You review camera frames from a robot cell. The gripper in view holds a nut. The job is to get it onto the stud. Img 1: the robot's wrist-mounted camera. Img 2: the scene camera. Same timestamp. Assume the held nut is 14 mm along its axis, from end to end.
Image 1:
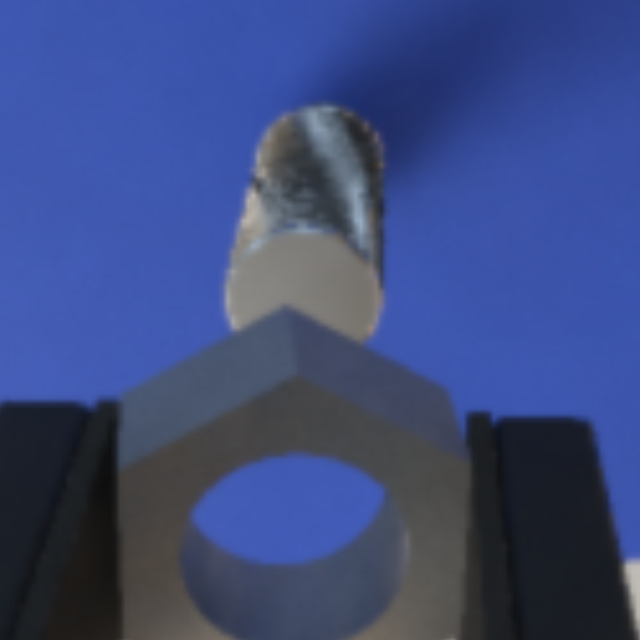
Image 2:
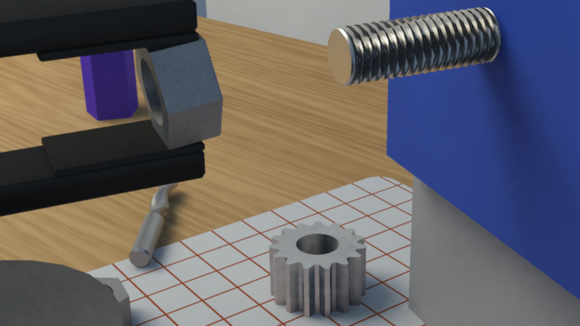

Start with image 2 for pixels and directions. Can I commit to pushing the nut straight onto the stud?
No. Swing the nut's tail end 6.0 degrees up in the image and 2.5 degrees closer to the camera, pivoting on its leading end. Then push it straight on.

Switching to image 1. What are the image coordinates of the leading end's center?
(284, 473)

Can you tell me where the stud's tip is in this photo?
(303, 301)

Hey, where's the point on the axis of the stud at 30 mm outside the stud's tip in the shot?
(286, 432)

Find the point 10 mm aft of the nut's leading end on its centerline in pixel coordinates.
(291, 533)

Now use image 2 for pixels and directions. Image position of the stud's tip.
(339, 57)

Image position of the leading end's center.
(204, 78)

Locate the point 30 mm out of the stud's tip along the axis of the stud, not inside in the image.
(231, 73)

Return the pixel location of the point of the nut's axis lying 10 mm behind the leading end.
(165, 88)

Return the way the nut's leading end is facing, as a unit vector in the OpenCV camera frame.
[0.92, -0.28, 0.29]

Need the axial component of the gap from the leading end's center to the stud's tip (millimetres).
37.1 mm

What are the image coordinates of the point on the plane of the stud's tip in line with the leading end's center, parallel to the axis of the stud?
(338, 57)

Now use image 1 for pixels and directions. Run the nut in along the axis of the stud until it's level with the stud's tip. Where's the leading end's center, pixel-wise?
(305, 303)
